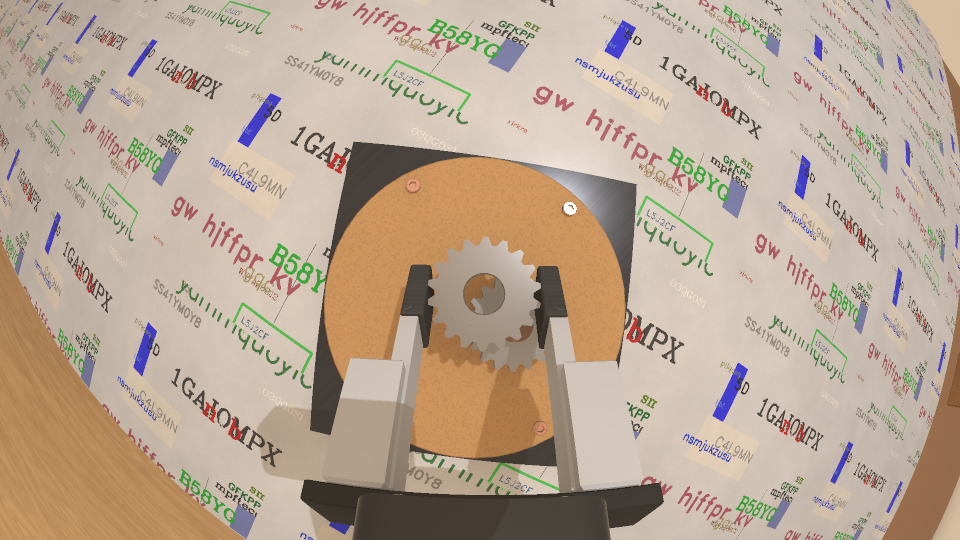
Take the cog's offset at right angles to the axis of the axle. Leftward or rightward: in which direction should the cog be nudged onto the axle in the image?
Rightward

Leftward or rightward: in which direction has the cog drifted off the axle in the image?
Leftward

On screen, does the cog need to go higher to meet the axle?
No

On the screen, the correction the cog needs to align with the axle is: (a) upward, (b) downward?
(b) downward
